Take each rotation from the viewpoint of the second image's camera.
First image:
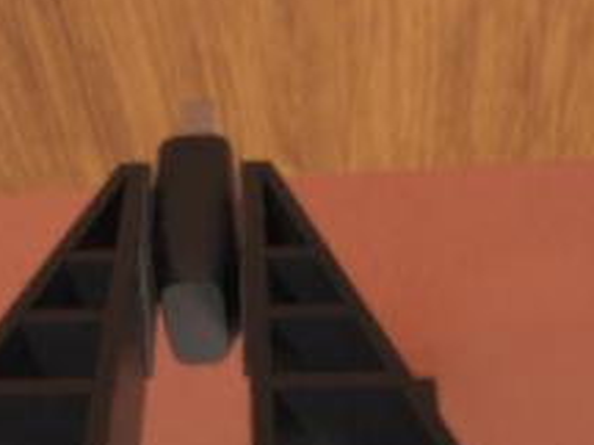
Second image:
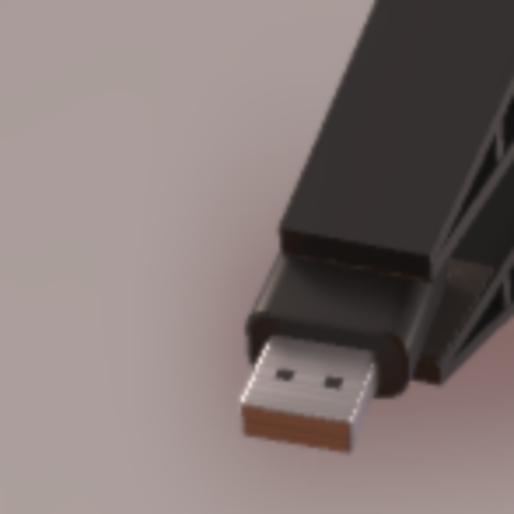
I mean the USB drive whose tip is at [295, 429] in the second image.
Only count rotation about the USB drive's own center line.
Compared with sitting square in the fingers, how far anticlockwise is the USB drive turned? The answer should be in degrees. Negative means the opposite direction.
-4.3
